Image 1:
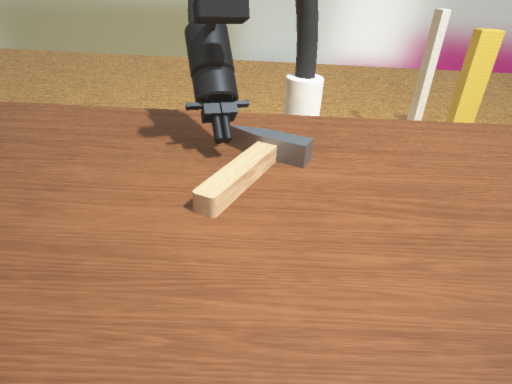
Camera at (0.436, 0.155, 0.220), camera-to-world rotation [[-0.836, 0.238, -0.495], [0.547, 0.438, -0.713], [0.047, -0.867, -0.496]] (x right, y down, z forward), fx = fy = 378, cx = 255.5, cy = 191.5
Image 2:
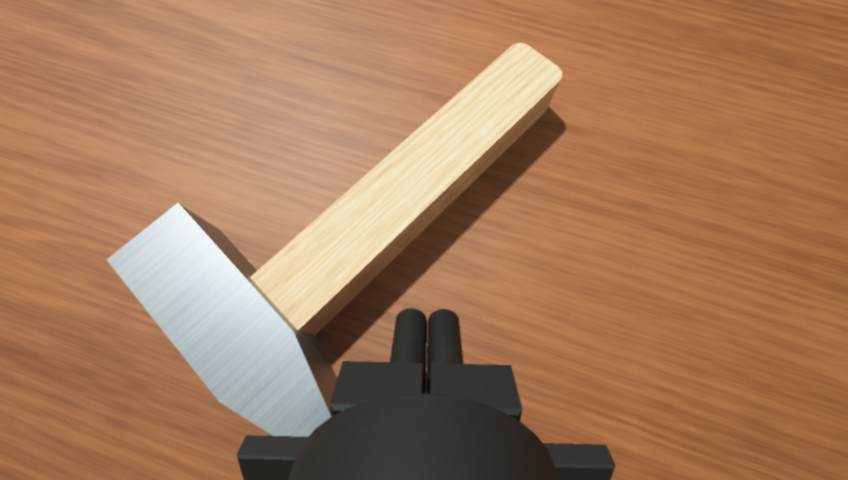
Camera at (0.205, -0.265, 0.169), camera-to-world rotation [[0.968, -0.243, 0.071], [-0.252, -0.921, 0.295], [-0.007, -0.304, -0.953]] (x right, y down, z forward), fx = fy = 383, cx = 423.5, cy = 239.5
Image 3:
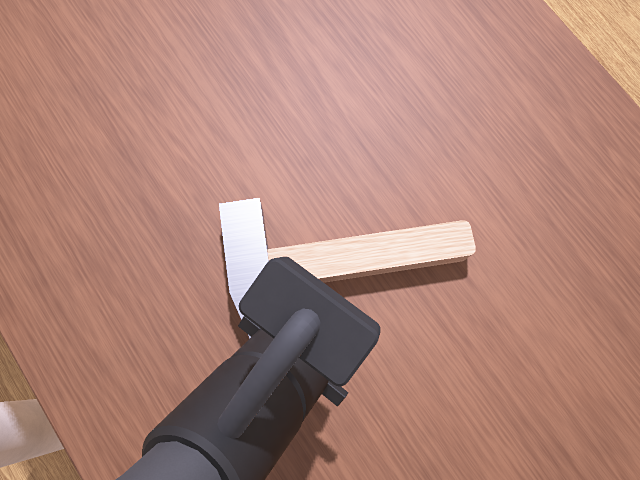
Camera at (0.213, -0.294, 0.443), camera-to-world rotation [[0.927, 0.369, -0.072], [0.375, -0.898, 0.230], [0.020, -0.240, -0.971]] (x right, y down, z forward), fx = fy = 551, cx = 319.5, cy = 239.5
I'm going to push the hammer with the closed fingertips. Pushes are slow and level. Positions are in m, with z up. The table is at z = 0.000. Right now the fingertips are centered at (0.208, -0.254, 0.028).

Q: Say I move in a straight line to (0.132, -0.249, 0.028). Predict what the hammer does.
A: It slides, and turns clockwise by about 40° (seen from above).
